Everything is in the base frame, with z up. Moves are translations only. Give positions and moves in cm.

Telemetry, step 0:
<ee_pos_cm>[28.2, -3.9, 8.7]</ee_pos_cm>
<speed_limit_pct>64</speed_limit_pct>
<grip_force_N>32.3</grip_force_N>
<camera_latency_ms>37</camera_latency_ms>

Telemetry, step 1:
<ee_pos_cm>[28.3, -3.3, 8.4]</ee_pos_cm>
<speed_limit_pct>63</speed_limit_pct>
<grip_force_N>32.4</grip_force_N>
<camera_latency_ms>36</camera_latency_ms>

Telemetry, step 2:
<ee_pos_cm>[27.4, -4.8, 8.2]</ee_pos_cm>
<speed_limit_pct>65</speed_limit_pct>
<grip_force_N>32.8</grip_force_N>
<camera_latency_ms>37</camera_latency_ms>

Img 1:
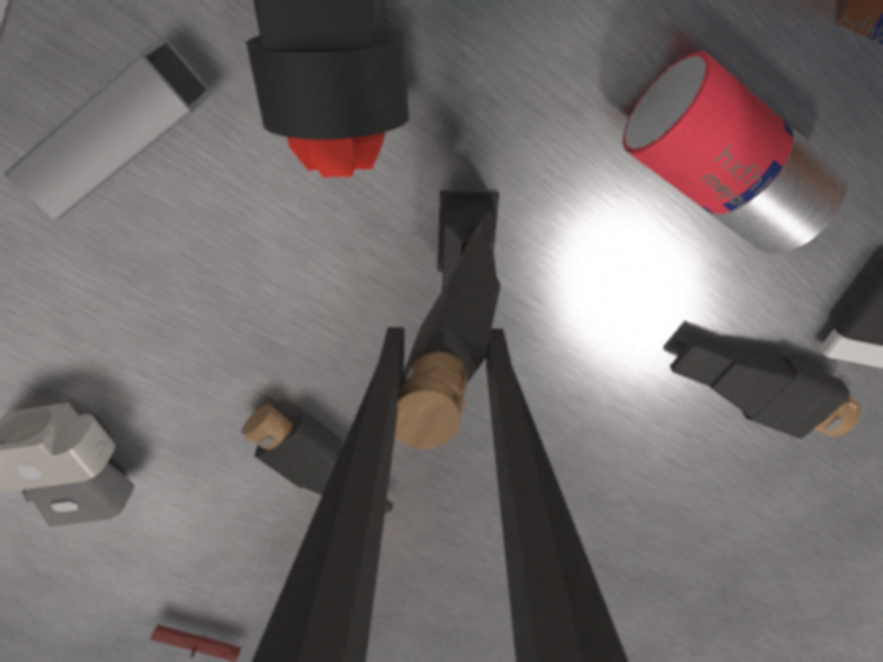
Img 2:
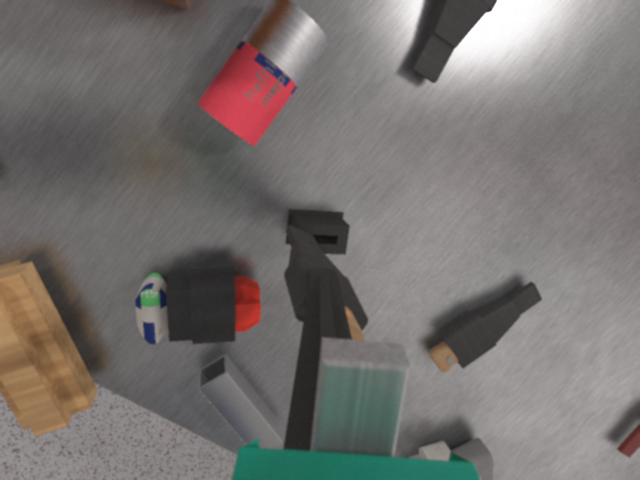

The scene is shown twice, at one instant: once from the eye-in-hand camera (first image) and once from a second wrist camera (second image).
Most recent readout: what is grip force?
32.8 N
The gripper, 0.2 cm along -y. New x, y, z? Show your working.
Now at [27.4, -4.8, 8.2]
Move by [0.0, -0.2, 0.0]
x: 27.4 + 0.0 = 27.4
y: -4.8 - 0.2 = -5.0
z: 8.2 + 0.0 = 8.2
So: [27.4, -5.0, 8.2]
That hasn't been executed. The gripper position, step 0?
[28.2, -3.9, 8.7]
